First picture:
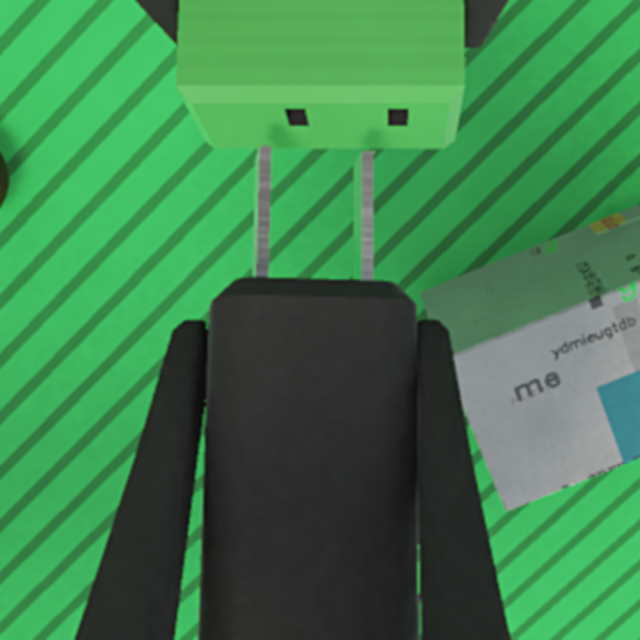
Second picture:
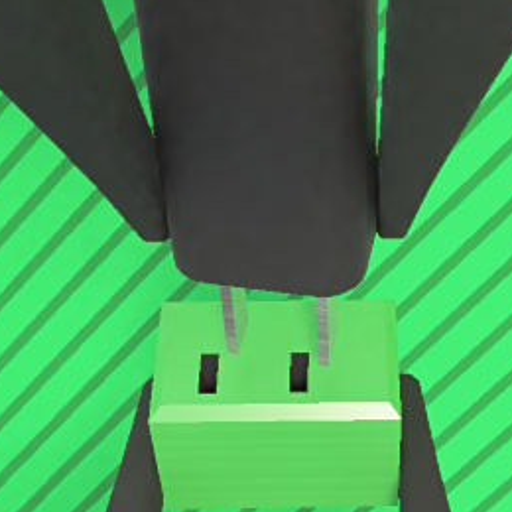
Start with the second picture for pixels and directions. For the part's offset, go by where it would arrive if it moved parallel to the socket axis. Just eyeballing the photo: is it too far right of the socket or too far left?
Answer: It's too far right.
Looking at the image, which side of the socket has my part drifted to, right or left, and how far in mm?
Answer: Right, 4.4 mm
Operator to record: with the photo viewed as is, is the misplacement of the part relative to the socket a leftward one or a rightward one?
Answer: Rightward
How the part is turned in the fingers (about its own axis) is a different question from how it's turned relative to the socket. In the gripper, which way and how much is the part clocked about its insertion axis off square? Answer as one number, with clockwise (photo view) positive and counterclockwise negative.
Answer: 11°
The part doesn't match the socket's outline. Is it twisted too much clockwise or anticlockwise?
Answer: clockwise
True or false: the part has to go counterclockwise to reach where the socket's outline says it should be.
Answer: True.
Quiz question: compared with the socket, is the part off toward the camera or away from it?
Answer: Away from it
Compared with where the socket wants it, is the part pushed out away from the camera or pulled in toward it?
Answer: Pushed out
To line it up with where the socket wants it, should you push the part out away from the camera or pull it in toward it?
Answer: Pull in
